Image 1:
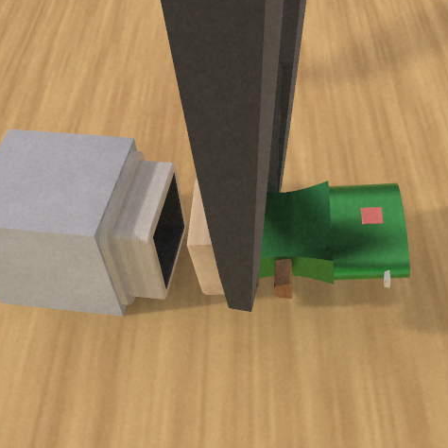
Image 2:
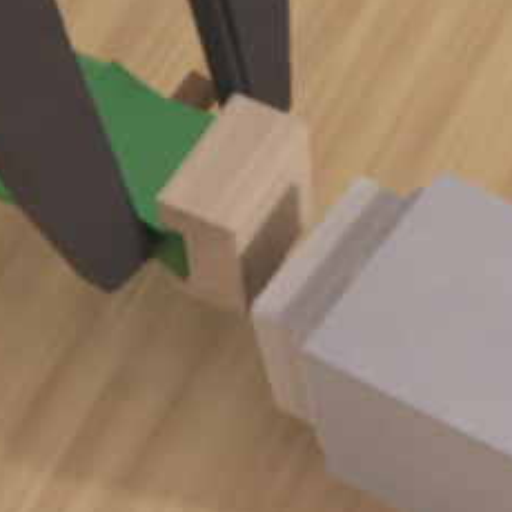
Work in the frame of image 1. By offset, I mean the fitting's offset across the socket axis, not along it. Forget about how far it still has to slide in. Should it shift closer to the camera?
No

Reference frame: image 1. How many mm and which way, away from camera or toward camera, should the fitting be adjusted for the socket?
5.7 mm away from the camera.

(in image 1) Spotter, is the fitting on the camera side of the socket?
Yes

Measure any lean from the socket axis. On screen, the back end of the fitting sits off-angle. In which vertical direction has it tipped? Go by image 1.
Up

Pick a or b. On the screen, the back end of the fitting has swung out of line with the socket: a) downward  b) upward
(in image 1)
b

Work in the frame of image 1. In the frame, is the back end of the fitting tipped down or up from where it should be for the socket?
up
